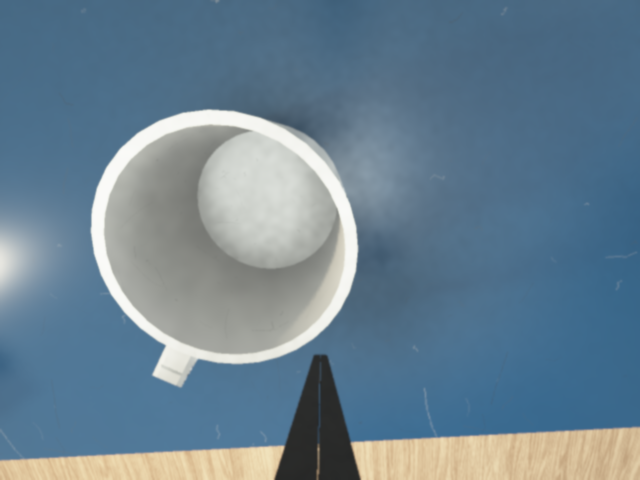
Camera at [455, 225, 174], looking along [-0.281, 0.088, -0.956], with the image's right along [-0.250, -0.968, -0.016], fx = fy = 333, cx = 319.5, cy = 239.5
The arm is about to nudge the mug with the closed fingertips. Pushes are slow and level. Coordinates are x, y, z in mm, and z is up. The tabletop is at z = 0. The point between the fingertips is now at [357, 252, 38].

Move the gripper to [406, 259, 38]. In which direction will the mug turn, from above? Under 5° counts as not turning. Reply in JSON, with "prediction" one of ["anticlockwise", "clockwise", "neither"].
{"prediction": "neither"}

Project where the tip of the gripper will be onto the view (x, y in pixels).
[275, 270]

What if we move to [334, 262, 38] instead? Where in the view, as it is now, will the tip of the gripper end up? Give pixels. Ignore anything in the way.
[312, 400]

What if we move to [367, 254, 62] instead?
[308, 377]

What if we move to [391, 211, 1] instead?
[377, 249]

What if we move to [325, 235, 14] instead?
[363, 372]

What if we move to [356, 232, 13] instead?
[355, 324]
